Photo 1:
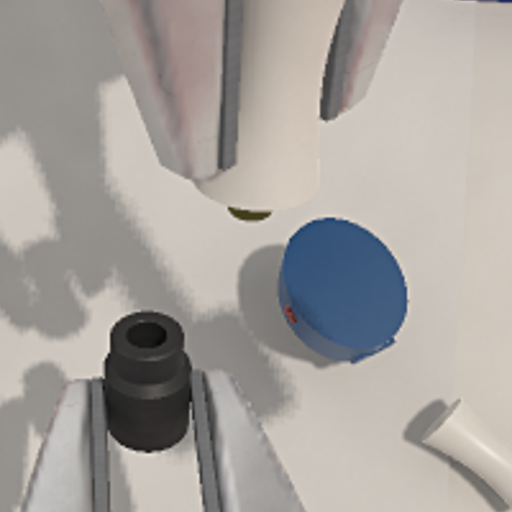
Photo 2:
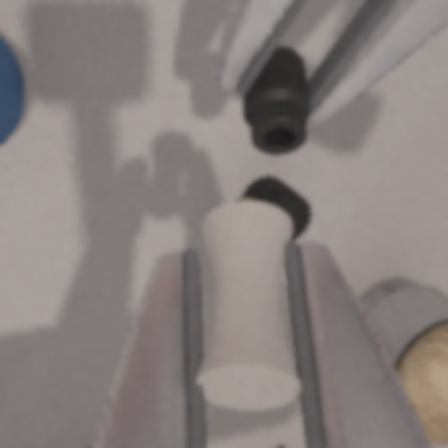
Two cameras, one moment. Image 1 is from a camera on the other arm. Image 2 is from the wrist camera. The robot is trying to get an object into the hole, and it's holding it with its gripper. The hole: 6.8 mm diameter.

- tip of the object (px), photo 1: (249, 210)
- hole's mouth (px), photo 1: (146, 333)
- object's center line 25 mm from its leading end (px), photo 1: (278, 24)
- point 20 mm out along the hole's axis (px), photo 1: (145, 236)
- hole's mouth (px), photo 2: (279, 138)
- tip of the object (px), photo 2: (246, 206)
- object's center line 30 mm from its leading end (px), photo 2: (247, 350)
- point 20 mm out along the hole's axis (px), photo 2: (285, 210)
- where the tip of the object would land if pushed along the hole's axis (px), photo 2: (241, 100)
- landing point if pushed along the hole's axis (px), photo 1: (234, 355)

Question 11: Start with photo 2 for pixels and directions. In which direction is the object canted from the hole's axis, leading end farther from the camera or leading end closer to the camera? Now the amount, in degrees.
farther, 2°

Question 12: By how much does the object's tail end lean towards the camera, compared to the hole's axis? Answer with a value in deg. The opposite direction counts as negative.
2

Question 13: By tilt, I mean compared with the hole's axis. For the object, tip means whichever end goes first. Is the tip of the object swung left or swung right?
It's swung right.

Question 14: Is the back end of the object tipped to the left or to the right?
left

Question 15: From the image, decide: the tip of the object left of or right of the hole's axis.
left

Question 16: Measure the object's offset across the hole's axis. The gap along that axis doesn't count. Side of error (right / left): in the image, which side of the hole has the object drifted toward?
Left

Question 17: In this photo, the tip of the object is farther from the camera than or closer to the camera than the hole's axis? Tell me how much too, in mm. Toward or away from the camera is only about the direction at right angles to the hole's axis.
closer, 13.2 mm

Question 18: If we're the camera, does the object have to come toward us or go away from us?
away from us
